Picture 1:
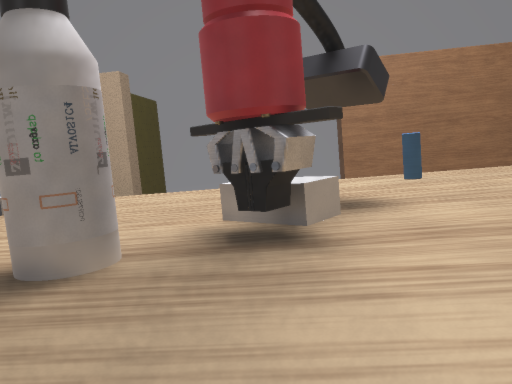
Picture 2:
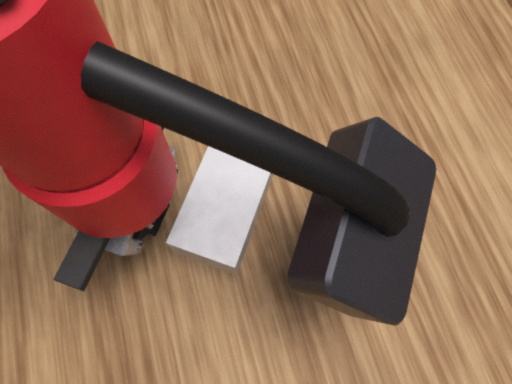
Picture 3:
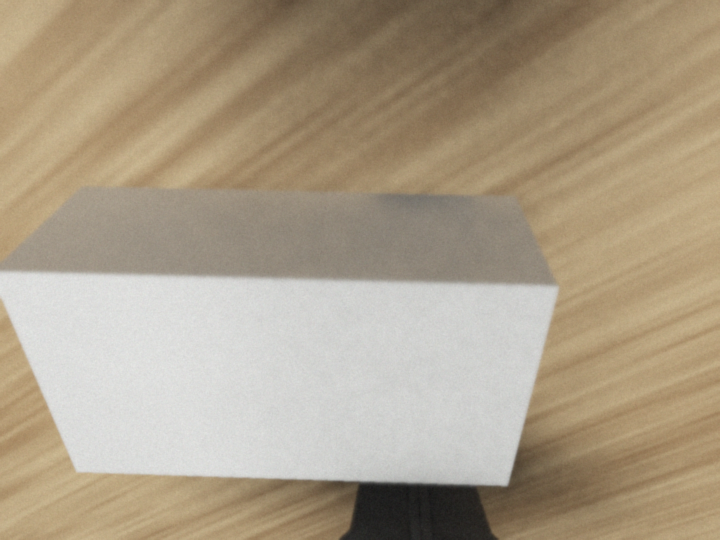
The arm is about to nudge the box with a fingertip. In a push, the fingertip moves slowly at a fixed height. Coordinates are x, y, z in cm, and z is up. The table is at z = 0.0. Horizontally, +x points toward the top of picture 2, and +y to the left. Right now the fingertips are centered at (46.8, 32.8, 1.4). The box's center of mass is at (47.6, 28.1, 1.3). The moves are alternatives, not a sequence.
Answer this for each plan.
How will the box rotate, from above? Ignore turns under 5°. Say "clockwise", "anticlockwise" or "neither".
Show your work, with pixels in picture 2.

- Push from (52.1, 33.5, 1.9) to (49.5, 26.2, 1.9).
Center of mass: (225, 203)
Path: (138, 129) to (258, 168)
Looking along the push, its line passes 2.5 cm left of the center of mass.
Pushing on the left turns it clockwise.
Answer: clockwise

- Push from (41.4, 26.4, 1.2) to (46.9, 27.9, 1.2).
Center of mass: (225, 203)
Path: (253, 312) to (229, 214)
Looking along the push, its line passes 0.1 cm right of the center of mass.
The fingertip meets that side 56° from head-on, so it slides along it, and the force ends up left of the center of mass.
That turns it clockwise.
Answer: clockwise

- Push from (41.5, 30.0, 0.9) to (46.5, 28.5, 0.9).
Center of mass: (225, 203)
Path: (189, 310) to (219, 222)
Looking along the push, its line passes 0.1 cm left of the center of mass.
That leaves almost no lever to turn it.
Answer: neither

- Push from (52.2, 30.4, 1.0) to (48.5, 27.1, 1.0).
Center of mass: (225, 203)
Path: (192, 135) to (242, 190)
Looking along the push, its line passes 1.4 cm left of the center of mass.
Pushing on the left turns it clockwise.
Answer: clockwise
